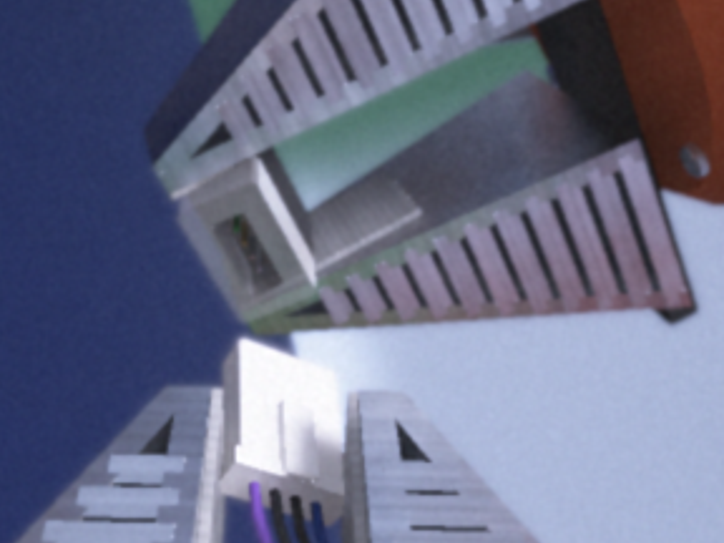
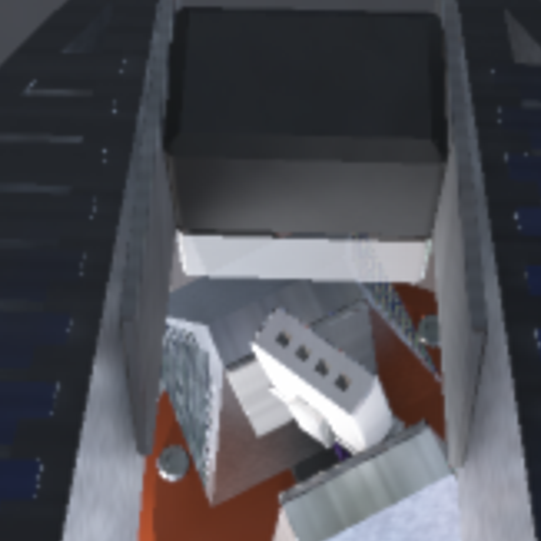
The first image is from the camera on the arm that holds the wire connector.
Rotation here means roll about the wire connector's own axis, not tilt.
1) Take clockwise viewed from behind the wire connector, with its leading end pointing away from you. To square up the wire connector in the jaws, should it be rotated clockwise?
no
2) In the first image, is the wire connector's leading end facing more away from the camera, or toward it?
away
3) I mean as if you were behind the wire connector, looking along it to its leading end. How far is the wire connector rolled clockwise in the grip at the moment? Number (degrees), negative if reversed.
28
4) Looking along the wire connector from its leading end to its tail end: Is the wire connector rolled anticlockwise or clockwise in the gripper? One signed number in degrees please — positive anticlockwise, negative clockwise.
28
